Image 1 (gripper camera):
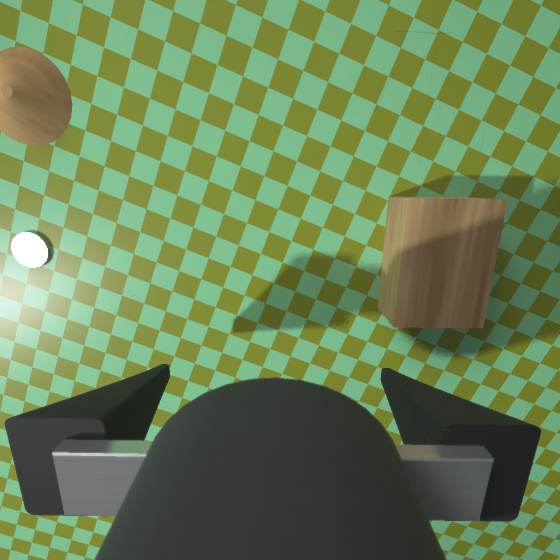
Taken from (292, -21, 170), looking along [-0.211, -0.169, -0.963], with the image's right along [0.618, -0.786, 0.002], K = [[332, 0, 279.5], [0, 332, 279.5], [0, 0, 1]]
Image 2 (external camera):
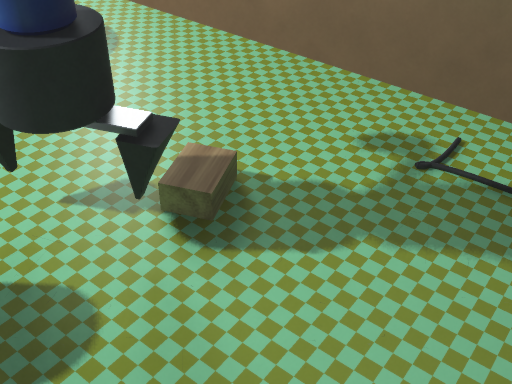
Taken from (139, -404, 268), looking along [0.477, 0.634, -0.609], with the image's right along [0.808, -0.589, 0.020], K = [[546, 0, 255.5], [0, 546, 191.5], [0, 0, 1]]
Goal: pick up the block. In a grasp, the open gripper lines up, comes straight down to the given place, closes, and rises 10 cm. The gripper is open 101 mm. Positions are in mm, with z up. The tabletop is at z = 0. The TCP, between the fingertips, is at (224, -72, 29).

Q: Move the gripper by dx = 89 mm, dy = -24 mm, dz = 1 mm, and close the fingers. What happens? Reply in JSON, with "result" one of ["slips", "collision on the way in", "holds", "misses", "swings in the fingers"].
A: {"result": "misses"}

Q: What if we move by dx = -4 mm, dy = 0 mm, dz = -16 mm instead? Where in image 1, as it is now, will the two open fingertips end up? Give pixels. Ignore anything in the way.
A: (174, 360) and (366, 363)

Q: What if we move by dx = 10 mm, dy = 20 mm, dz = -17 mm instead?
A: (157, 317) and (354, 321)

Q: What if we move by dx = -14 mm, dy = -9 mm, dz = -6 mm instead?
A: (174, 393) and (372, 397)

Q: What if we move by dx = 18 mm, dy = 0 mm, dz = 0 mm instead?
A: (190, 343) and (407, 347)
